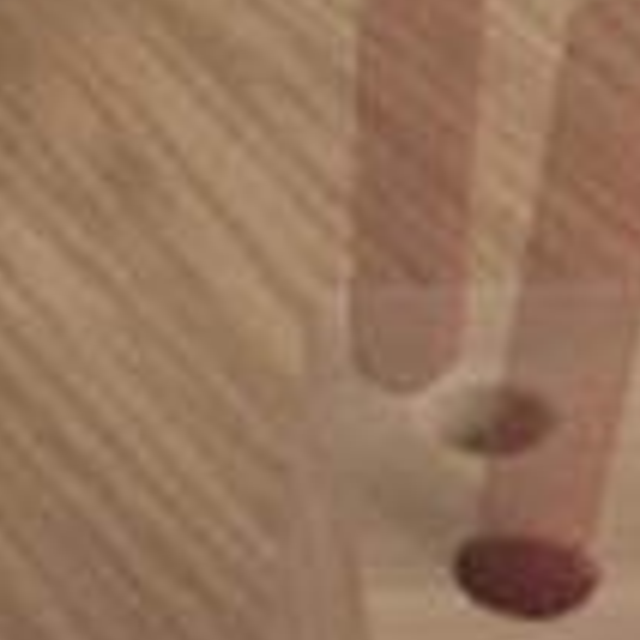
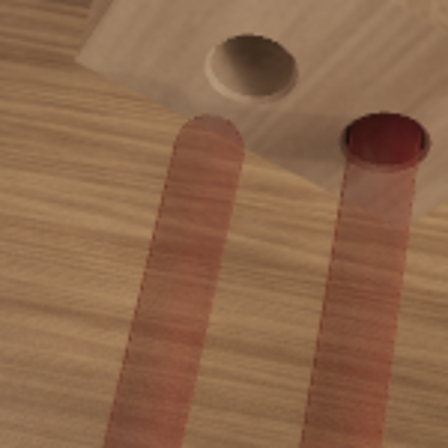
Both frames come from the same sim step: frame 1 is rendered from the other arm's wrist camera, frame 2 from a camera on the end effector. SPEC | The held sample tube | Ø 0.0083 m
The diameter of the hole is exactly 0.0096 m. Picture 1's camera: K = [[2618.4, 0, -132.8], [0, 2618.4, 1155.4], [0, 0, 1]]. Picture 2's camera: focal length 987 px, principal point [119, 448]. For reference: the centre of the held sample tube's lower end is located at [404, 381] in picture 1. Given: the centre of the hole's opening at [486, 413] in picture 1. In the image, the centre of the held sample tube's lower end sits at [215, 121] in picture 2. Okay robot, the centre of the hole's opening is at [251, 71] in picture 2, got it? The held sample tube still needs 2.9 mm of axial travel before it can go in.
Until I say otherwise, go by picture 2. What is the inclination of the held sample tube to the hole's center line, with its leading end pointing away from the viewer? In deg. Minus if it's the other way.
-6
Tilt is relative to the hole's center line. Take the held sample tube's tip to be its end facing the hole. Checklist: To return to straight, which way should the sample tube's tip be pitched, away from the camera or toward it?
The tip should be pitched 6° away from the camera.
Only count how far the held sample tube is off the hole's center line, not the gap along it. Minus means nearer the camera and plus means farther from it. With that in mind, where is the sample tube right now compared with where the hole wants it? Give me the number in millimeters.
+6 mm
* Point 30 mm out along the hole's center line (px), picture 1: [555, 43]
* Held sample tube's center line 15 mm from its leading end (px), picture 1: [411, 210]
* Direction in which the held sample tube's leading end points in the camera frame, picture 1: [0.13, 0.58, 0.80]
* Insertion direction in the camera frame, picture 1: [0.03, 0.62, 0.78]
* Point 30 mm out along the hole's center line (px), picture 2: [203, 296]
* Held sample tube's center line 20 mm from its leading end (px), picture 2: [181, 272]
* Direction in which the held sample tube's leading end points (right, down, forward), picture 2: [0.22, -0.94, 0.25]
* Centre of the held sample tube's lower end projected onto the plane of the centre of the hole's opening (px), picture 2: [219, 102]
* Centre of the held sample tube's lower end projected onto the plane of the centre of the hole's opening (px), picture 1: [399, 413]
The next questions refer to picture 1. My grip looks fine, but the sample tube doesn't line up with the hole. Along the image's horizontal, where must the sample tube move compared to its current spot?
To the right of it.
